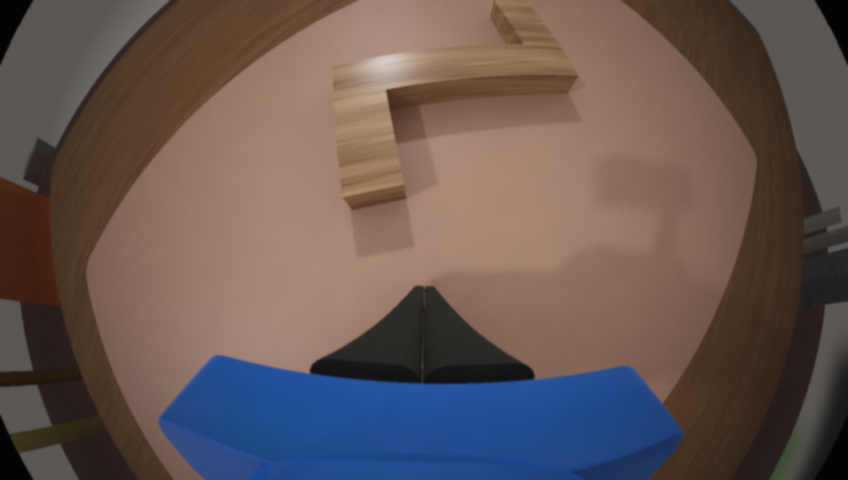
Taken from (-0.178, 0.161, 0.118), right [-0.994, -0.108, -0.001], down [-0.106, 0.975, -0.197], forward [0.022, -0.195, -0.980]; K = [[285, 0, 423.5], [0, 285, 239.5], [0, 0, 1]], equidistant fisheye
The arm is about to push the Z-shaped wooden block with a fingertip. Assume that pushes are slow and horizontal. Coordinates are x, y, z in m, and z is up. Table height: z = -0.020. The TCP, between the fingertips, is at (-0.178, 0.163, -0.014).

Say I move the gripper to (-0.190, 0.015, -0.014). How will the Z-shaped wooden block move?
It slides along with almost no turn.

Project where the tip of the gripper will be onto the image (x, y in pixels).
(467, 61)
